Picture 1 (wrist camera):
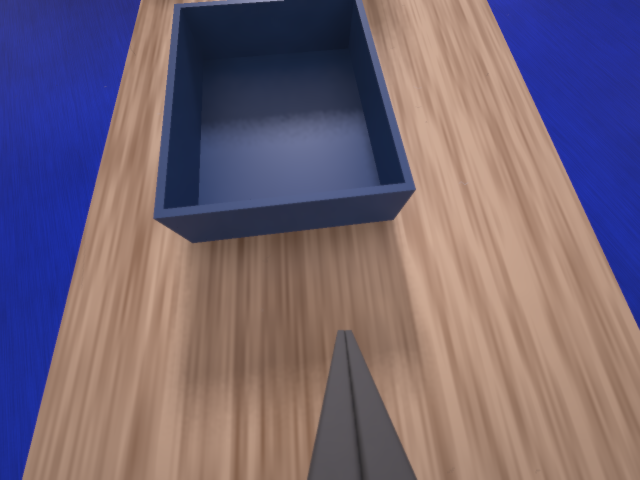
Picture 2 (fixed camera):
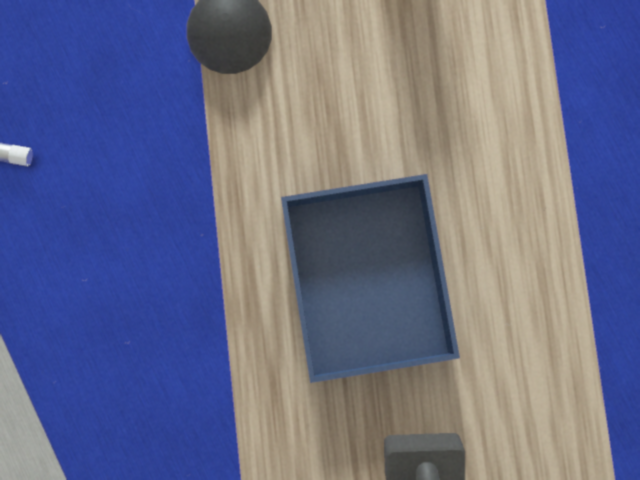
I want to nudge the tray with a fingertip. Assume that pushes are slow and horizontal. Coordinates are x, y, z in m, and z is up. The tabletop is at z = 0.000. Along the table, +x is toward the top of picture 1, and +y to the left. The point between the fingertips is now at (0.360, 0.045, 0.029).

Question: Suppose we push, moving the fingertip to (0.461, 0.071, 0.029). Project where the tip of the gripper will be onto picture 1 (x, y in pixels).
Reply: (287, 132)

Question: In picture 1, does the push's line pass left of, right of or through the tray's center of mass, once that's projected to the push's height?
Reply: Through it

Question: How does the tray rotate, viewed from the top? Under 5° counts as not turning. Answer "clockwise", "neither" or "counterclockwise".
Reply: neither

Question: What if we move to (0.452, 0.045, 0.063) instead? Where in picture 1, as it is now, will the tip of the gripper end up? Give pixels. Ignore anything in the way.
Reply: (344, 85)

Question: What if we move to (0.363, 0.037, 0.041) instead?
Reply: (369, 333)
